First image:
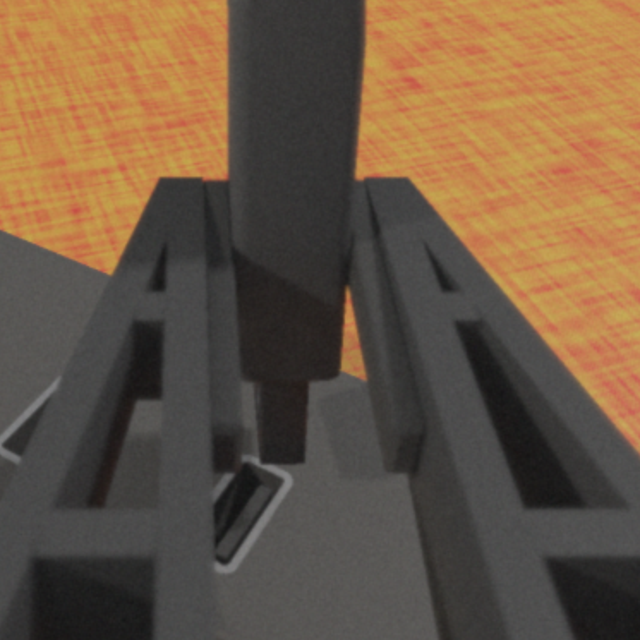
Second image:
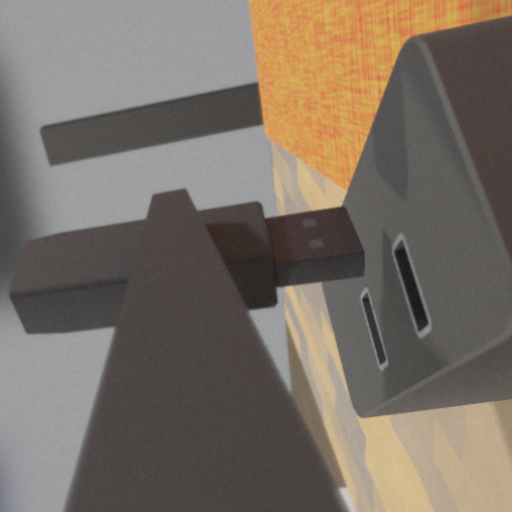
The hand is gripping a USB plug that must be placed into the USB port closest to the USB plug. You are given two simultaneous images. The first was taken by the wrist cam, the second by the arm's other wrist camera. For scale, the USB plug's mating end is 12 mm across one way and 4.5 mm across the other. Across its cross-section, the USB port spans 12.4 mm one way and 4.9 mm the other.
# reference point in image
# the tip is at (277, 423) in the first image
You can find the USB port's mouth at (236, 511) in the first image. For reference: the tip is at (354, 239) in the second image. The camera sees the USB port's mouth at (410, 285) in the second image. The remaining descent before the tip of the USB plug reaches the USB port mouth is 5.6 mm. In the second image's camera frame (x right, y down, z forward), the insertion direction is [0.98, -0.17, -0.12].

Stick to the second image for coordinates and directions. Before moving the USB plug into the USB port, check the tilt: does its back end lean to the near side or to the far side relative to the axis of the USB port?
far side

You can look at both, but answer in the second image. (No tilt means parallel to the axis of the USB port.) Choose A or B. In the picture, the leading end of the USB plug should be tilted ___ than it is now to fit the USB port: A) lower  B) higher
B

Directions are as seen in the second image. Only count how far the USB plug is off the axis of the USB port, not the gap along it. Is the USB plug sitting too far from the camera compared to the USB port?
Yes

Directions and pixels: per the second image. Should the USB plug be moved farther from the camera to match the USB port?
No

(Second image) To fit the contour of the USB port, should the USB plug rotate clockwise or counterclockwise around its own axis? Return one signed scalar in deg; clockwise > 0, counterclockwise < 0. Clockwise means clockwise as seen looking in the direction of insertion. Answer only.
32
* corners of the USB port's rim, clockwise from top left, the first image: (245, 459), (286, 479), (226, 568), (183, 544)
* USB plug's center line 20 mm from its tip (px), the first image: (283, 264)
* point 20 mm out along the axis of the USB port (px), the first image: (243, 370)
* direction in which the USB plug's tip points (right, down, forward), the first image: [0.02, 0.84, 0.54]
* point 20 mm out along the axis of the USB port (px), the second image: (264, 308)
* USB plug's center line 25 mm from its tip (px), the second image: (183, 264)
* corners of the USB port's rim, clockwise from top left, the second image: (402, 237), (429, 323), (418, 333), (393, 251)
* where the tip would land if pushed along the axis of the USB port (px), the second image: (394, 232)
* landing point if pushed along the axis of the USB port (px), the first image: (275, 459)
